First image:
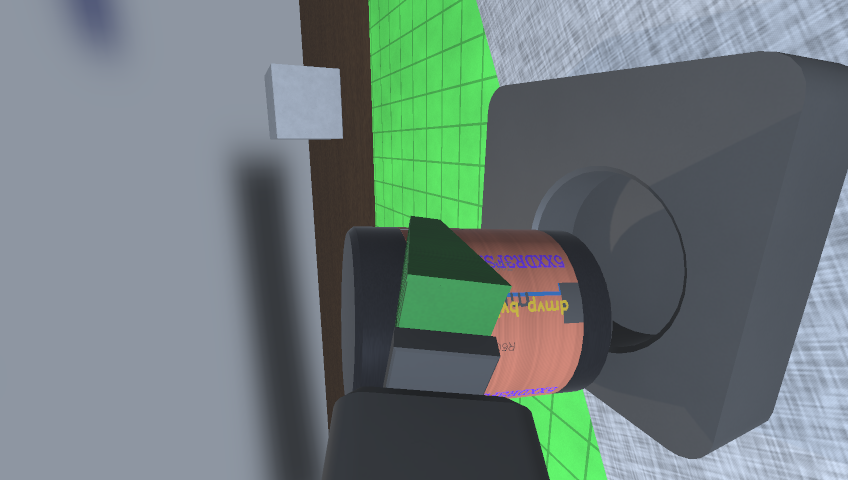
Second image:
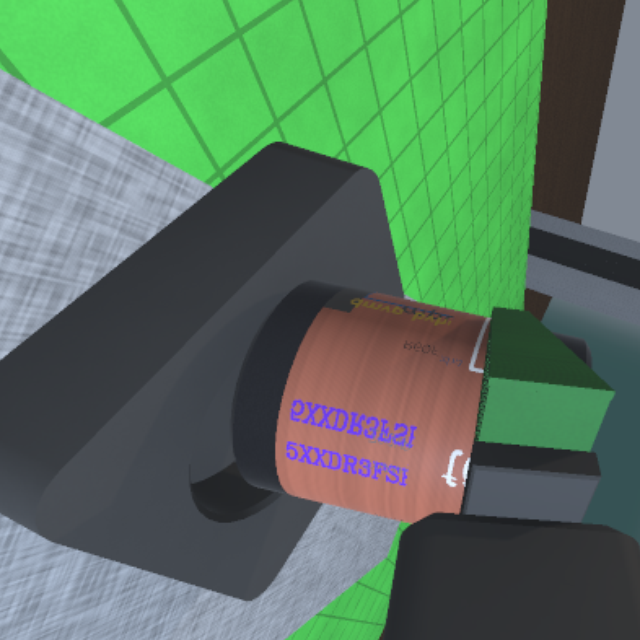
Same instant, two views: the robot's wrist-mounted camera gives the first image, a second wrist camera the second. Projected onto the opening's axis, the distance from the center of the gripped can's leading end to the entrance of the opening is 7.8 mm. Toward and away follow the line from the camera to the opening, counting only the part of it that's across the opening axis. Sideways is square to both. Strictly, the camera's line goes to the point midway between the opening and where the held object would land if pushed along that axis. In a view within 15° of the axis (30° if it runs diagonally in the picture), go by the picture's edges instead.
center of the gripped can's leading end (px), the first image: [559, 308]
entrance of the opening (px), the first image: [592, 259]
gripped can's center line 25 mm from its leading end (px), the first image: [504, 310]
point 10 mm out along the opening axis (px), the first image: [573, 262]
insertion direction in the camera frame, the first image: [0.90, -0.10, 0.42]
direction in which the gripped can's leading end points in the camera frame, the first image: [0.96, 0.01, 0.26]
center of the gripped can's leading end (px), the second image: [293, 379]
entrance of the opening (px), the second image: [284, 417]
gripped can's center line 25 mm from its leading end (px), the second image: [370, 397]
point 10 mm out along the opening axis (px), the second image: [308, 428]
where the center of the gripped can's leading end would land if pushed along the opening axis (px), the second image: [272, 371]
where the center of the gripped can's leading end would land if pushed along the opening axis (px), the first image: [573, 304]
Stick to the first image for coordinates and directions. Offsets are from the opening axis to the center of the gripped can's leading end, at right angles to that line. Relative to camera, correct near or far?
Near
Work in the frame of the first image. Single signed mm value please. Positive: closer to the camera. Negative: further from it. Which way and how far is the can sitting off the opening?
-16.0
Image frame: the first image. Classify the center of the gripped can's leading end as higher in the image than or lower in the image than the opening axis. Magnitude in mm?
lower, 16.3 mm
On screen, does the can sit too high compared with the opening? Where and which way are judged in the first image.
No
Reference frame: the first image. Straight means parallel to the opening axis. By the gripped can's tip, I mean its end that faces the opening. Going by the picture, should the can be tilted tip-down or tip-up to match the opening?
tip-up
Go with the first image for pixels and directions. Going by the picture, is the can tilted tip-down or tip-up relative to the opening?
tip-down
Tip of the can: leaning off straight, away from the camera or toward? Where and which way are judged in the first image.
Toward
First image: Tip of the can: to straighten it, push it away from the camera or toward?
Away
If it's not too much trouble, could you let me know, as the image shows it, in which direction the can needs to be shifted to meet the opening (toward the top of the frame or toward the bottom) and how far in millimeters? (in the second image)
Toward the bottom of the frame, 12.0 mm
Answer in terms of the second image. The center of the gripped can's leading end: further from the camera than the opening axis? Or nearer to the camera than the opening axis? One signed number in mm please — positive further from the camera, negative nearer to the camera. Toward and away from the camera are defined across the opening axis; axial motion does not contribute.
-19.4
